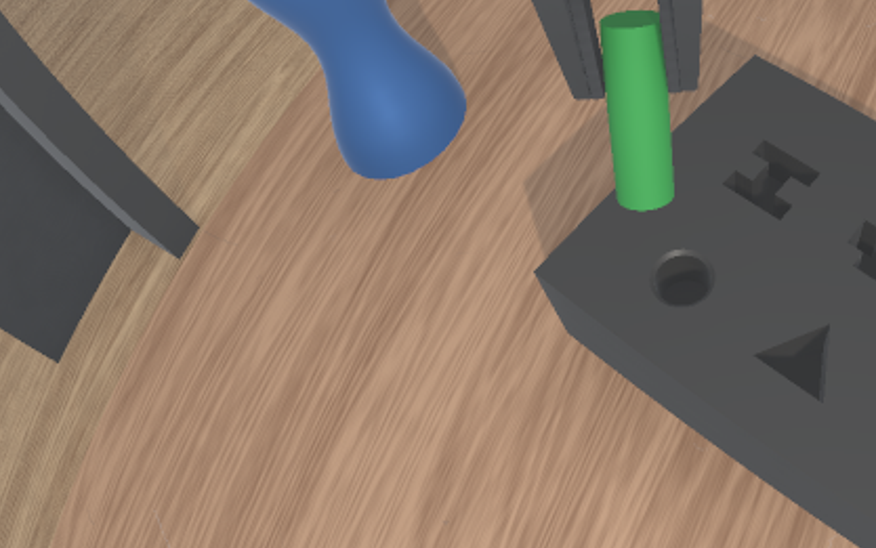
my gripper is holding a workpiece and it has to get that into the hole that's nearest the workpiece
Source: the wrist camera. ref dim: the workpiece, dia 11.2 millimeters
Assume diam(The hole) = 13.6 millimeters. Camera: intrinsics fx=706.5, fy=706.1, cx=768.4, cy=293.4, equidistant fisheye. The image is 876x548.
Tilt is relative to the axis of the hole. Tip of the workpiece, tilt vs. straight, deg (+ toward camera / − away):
24.8°
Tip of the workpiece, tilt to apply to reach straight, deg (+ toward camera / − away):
-24.8°
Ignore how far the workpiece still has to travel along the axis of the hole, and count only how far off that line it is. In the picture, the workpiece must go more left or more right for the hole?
More right
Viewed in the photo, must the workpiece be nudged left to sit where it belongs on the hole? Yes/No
No
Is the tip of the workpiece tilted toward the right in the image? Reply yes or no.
no
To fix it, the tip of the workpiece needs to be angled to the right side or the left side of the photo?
It needs to be angled to the right side.
